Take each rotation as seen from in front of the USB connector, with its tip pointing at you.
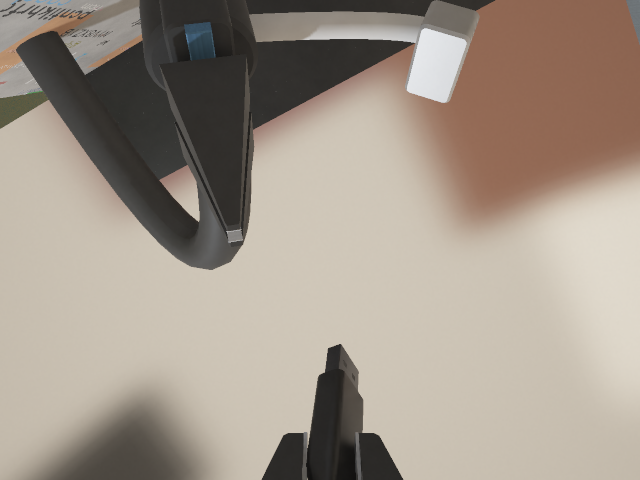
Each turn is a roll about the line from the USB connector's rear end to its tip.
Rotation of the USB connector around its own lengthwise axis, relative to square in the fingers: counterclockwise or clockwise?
Clockwise
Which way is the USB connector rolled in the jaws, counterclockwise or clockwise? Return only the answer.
Clockwise
